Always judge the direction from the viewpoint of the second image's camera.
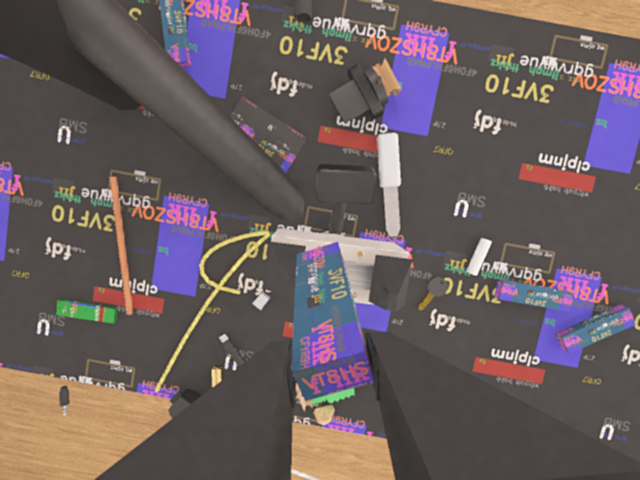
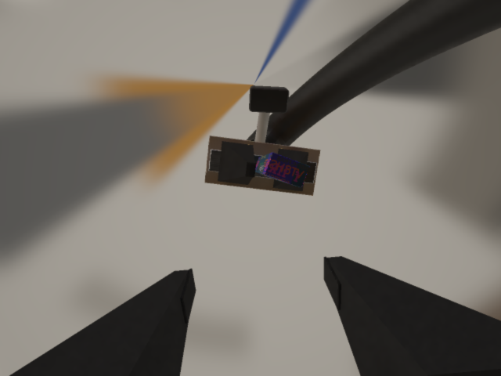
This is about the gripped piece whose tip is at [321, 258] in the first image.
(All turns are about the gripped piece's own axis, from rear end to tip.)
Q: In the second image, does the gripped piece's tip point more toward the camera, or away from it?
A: toward

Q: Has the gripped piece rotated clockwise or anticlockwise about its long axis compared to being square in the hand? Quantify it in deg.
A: clockwise, 13.1°

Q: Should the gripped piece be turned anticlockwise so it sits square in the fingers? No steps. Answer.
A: yes
